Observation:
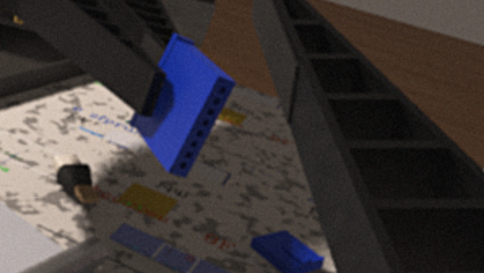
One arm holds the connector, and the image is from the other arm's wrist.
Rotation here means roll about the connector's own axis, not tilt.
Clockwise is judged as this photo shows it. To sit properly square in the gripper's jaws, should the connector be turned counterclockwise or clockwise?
Counterclockwise

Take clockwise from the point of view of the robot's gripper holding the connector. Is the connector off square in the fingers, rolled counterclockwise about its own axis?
Yes

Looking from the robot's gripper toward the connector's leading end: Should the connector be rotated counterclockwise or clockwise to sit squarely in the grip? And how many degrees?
Clockwise, 8°

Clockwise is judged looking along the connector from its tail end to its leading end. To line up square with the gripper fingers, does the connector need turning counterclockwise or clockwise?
Clockwise
